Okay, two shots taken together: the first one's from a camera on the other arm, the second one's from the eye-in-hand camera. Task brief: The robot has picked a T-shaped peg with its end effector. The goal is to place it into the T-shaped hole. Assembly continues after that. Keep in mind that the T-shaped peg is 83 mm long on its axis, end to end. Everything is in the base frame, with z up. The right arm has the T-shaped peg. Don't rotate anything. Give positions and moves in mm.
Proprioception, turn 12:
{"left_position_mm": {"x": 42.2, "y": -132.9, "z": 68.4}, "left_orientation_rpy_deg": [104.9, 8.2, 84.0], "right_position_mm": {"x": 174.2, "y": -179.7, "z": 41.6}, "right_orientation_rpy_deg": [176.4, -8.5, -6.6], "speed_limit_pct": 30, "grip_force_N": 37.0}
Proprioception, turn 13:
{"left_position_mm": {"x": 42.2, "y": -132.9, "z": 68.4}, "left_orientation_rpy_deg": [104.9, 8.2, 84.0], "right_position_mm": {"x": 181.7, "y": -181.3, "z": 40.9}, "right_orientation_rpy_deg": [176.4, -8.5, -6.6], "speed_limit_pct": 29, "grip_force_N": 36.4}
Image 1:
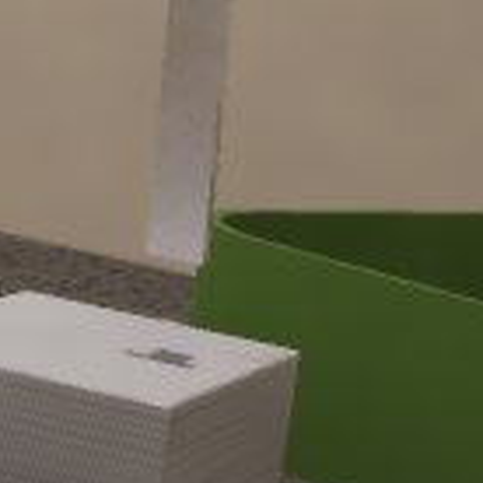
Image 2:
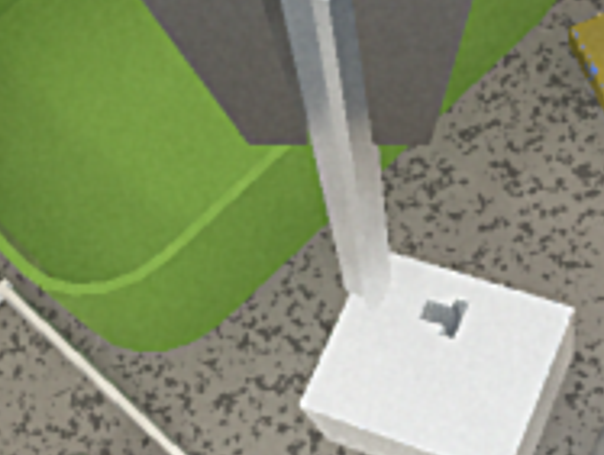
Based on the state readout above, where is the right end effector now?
{"x": 181.7, "y": -181.3, "z": 40.9}
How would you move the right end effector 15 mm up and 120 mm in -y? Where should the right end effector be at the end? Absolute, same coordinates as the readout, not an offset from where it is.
{"x": 181.7, "y": -301.3, "z": 55.9}
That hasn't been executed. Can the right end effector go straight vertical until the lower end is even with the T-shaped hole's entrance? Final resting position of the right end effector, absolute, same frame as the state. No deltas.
{"x": 181.7, "y": -181.3, "z": 30.5}
